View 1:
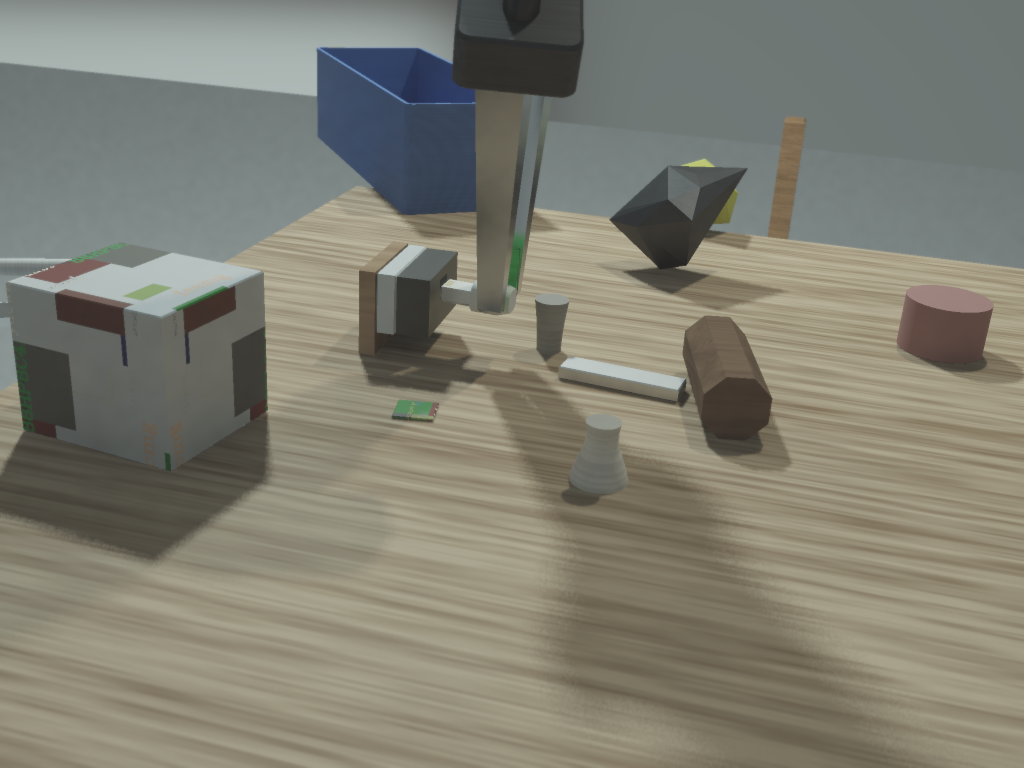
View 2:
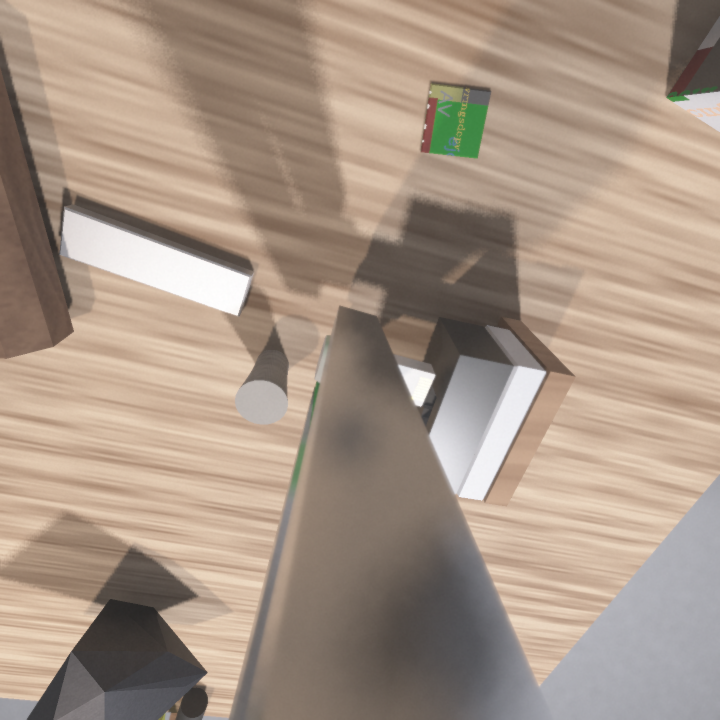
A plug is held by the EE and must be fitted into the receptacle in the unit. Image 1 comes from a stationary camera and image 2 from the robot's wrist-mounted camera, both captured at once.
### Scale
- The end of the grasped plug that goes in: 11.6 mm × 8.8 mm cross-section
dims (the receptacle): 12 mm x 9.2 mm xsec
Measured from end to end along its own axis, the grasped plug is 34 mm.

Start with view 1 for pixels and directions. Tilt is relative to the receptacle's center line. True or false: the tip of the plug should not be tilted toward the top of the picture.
True
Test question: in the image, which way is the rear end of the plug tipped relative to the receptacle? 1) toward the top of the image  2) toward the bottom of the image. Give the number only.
2
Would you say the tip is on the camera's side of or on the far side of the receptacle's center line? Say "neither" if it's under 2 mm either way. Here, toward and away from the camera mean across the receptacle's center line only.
camera's side
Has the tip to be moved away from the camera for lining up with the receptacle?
yes
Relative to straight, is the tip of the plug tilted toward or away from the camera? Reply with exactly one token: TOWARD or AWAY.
AWAY
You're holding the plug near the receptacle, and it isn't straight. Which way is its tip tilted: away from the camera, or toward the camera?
away
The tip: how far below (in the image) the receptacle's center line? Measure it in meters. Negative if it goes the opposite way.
0.0026
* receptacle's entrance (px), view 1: (443, 283)
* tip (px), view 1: (444, 289)
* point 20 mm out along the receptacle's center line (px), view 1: (483, 288)
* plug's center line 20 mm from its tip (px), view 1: (484, 296)
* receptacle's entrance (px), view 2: (428, 407)
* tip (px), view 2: (426, 385)
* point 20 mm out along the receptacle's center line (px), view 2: (367, 396)
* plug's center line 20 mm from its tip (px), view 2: (364, 369)
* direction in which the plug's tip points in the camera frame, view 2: [0.95, 0.26, 0.15]
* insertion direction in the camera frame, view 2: [0.97, 0.19, 0.15]
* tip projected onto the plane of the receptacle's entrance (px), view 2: (435, 387)
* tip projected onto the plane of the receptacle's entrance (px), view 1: (439, 288)
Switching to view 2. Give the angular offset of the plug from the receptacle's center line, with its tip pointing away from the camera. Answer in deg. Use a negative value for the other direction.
1
